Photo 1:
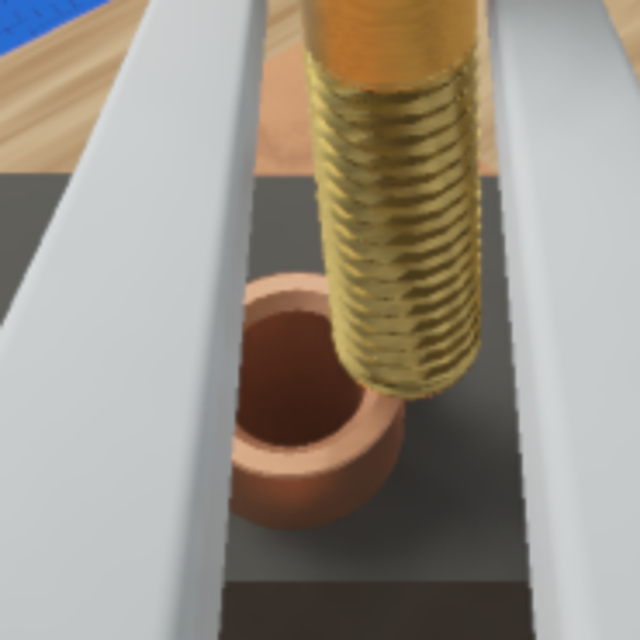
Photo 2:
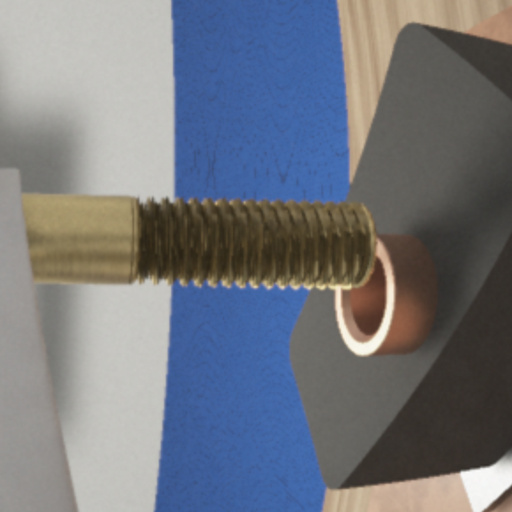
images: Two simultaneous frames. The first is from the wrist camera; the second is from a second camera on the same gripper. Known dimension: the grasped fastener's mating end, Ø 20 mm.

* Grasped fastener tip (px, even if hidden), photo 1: x=407, y=335
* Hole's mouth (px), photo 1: x=293, y=367
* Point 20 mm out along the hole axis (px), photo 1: x=288, y=276
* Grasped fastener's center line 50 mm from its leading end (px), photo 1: x=390, y=53
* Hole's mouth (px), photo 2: x=362, y=294
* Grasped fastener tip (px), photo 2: x=360, y=245
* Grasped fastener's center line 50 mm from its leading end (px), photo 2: x=149, y=240
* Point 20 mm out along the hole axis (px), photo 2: x=292, y=294
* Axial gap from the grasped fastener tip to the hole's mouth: 7.0 mm
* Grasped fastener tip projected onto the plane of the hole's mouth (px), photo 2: x=384, y=246
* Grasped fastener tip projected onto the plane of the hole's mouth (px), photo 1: x=406, y=366
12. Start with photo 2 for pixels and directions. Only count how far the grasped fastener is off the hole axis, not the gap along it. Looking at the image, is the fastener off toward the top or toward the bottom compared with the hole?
It's off toward the top of the image.
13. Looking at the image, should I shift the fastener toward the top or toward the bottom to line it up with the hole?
Shift it toward the bottom of the image.
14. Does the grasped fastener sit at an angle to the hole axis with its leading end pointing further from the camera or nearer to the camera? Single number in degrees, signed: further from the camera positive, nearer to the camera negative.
-4
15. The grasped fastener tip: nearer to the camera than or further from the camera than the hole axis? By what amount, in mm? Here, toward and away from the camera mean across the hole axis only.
Nearer, 10.1 mm
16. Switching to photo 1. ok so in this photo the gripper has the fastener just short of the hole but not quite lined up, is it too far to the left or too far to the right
too far to the right
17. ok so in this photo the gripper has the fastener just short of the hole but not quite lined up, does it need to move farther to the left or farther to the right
farther to the left
